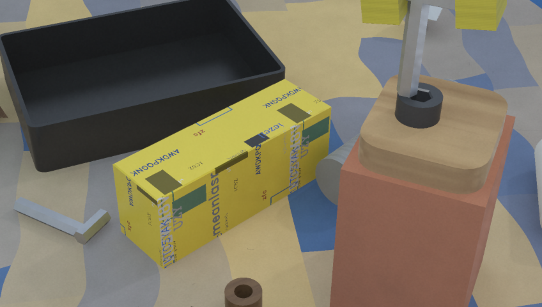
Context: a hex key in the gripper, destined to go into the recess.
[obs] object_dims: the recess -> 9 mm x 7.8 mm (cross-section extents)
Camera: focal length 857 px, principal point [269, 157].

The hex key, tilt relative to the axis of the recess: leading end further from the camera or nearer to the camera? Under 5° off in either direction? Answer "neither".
neither
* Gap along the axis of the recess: 0 mm
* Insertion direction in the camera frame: [-0.01, 0.79, 0.62]
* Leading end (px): [406, 92]
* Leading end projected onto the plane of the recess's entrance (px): [406, 93]
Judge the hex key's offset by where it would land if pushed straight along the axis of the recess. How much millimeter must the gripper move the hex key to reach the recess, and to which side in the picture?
5 mm to the right
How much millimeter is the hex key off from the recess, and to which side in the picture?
5 mm to the left
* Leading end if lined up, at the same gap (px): [420, 94]
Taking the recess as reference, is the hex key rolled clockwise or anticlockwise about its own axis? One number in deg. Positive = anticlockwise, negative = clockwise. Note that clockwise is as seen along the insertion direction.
0
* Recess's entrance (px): [420, 94]
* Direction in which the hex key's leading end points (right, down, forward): [-0.01, 0.79, 0.62]
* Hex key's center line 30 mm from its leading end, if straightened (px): [415, 24]
